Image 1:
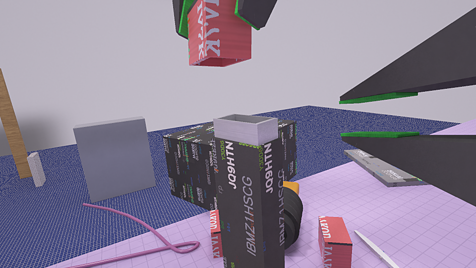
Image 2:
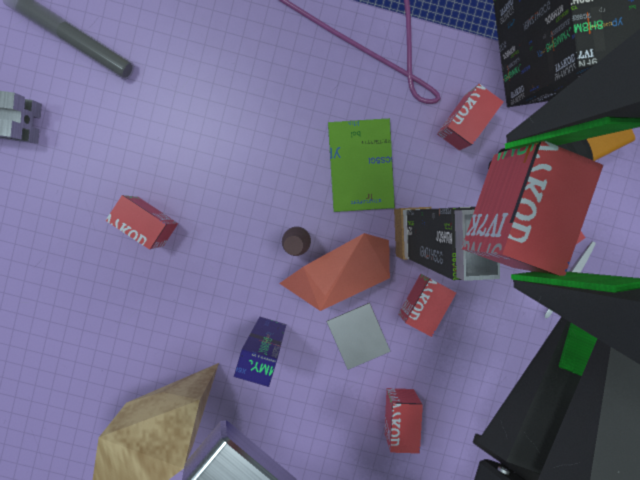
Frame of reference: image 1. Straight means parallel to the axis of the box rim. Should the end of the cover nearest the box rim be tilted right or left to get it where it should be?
right
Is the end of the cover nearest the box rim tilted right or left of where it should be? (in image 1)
left
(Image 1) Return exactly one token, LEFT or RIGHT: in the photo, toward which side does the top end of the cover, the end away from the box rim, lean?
RIGHT
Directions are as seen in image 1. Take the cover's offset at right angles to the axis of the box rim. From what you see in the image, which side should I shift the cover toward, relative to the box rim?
The right
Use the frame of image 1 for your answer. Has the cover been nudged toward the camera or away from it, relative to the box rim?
Away from it
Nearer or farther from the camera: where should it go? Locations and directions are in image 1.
nearer
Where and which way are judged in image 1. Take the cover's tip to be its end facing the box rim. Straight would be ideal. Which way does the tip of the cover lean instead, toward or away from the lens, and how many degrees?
Toward the lens, 5°
